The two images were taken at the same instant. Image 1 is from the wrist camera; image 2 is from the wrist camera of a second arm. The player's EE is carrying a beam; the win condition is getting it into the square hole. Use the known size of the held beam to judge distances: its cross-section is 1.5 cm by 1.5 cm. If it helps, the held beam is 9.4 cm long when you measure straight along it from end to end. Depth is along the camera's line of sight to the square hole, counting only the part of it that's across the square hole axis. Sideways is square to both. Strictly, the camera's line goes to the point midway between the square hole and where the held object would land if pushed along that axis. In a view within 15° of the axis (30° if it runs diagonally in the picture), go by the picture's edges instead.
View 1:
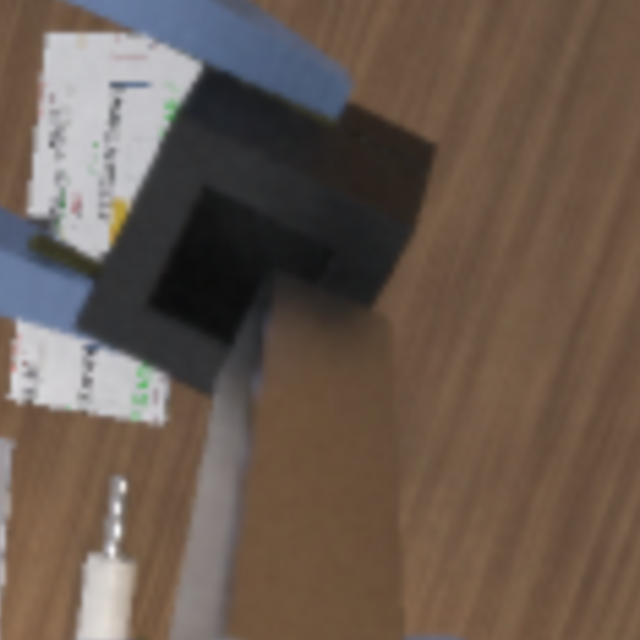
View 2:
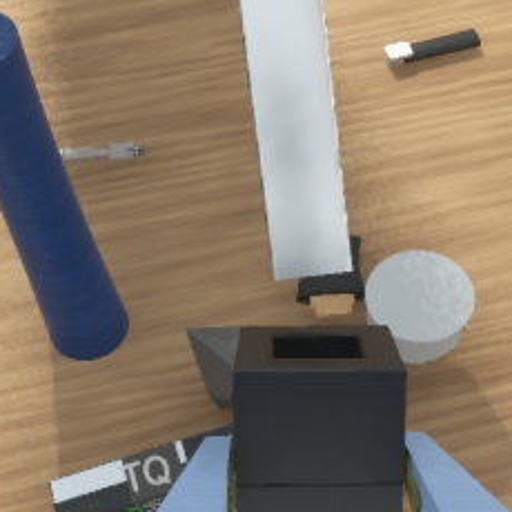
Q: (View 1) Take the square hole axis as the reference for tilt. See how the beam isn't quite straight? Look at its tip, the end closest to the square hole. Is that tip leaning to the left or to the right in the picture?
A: Left

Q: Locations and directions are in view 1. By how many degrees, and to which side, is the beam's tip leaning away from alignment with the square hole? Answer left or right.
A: 4 degrees, left

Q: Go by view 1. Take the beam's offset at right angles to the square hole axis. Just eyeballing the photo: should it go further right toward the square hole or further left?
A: It should go further left.

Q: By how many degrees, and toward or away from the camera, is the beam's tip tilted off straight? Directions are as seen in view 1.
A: 6 degrees, away from the camera.

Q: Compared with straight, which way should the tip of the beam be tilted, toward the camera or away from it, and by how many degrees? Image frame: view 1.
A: Toward the camera, 6°
